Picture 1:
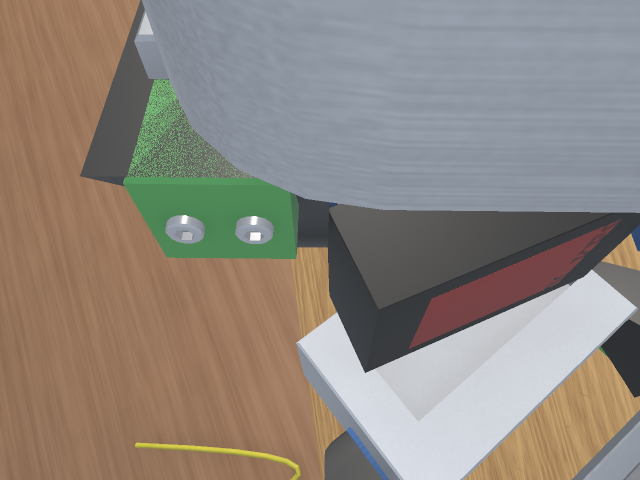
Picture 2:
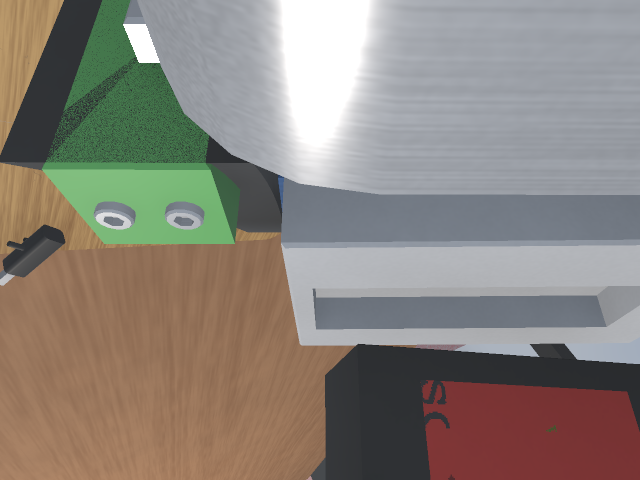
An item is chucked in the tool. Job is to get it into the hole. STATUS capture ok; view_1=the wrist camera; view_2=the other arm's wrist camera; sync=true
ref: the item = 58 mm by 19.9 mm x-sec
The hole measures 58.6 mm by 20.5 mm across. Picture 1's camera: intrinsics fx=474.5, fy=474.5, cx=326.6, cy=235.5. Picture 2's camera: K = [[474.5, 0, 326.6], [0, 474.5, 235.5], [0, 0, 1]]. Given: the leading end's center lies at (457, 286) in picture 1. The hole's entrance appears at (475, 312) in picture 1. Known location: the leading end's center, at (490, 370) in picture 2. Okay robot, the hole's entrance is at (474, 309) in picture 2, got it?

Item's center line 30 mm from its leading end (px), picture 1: (493, 220)
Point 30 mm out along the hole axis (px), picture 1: (513, 258)
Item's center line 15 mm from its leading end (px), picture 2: (506, 459)
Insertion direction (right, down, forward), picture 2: [-0.01, -0.87, 0.50]
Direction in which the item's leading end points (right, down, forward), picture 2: [-0.01, -0.87, 0.50]
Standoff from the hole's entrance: 0.0094 m
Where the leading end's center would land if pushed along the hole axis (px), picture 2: (482, 321)
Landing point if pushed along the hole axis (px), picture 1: (449, 301)
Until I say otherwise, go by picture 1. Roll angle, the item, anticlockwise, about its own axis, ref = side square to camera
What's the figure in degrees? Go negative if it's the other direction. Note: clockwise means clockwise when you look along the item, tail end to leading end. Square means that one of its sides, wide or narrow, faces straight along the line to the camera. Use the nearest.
-34
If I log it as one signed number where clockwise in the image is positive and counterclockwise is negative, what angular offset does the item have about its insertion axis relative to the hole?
15°
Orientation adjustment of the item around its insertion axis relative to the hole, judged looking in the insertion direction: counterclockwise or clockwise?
counterclockwise
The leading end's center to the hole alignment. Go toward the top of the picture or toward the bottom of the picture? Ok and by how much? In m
Down, 0.0030 m
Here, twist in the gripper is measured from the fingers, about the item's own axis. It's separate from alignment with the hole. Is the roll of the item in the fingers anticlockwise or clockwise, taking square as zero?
Anticlockwise
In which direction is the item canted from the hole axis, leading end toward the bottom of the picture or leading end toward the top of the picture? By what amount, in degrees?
0 deg
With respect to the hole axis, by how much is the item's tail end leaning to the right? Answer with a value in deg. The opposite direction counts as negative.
0
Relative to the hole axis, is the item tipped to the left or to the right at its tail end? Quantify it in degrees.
0 deg
